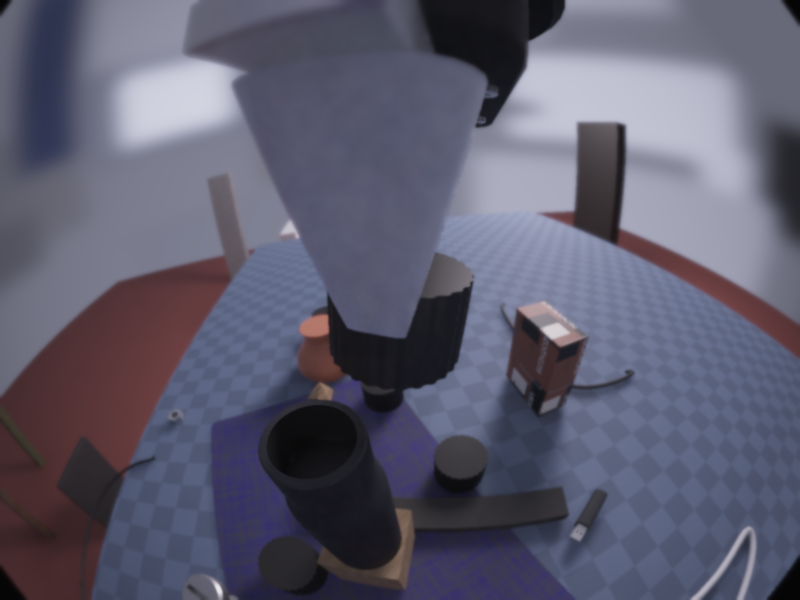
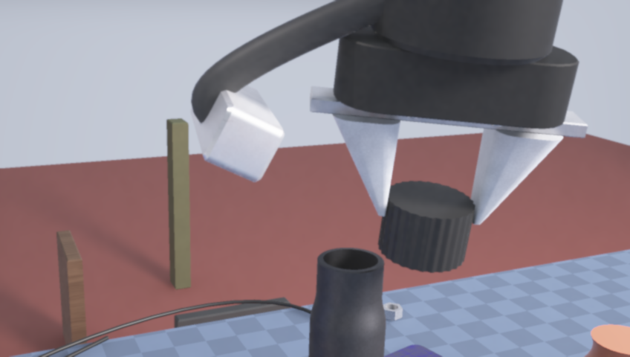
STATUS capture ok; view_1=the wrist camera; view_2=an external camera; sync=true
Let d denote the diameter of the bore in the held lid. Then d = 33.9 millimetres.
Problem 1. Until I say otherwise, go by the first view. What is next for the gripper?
Tilt the held lid's back end 9° to the left, pivoting on its lower end. Shift the held lid 30.5 mm to the left and 17.9 mm toward the viewer. Then push it straight on.
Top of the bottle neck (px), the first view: [310, 438]
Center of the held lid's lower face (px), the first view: [394, 346]
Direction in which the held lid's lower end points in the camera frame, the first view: [-0.06, 0.91, 0.41]
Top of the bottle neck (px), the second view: [350, 259]
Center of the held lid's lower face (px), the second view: [420, 250]
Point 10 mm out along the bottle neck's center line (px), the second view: [351, 239]
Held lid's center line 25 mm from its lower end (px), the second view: [429, 200]
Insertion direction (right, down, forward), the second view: [-0.03, 0.96, 0.27]
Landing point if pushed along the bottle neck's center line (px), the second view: [419, 275]
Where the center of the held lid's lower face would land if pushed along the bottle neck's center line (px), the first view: [397, 375]
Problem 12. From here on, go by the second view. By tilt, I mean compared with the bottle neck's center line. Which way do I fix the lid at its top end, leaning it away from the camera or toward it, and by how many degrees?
Away from the camera, 7°
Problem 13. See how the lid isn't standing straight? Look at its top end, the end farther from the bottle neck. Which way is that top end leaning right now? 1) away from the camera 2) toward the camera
2
